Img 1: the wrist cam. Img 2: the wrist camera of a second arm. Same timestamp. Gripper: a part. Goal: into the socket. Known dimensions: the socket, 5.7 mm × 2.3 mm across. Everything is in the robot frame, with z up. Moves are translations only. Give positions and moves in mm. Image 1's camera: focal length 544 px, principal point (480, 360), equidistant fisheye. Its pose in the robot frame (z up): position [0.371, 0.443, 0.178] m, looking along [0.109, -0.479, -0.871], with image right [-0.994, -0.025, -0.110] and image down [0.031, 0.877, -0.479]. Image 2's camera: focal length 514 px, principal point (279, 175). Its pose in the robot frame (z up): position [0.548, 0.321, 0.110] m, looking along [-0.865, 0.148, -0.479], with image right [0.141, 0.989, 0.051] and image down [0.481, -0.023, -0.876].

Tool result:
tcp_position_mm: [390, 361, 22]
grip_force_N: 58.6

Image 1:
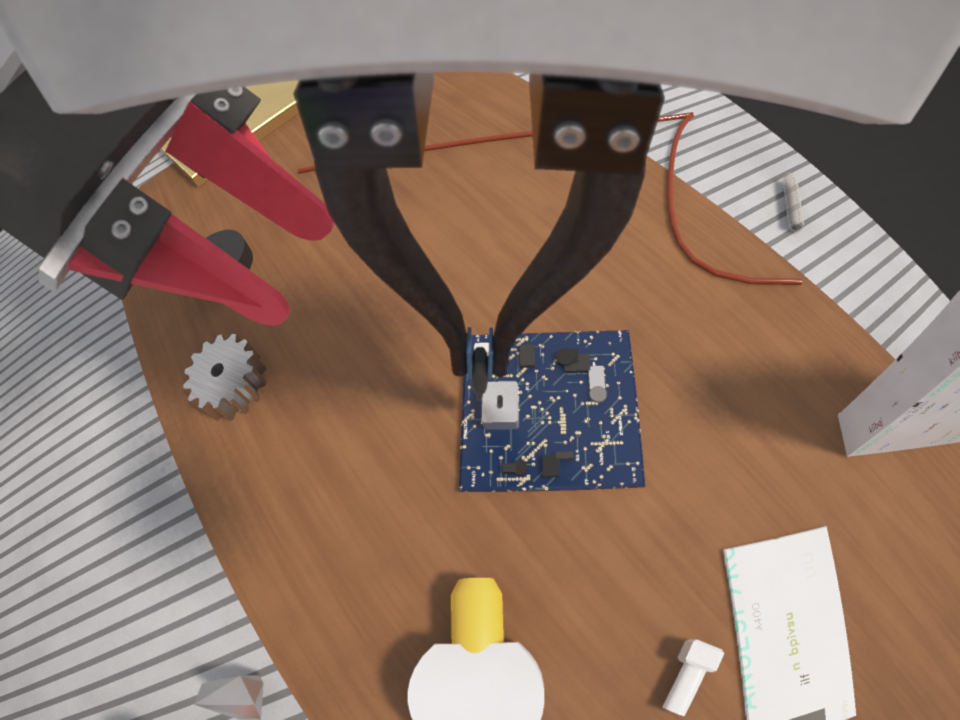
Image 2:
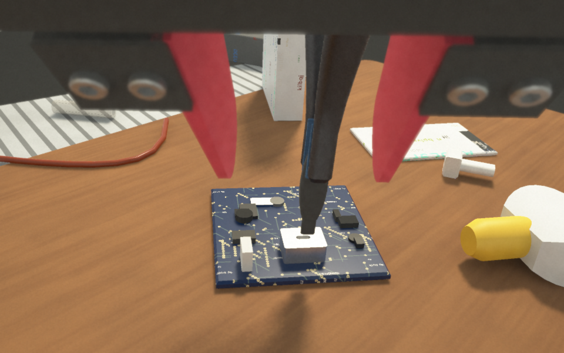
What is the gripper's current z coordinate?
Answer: 22
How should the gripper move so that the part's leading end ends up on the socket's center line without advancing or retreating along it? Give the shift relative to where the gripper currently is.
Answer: [-7, 0, 0]
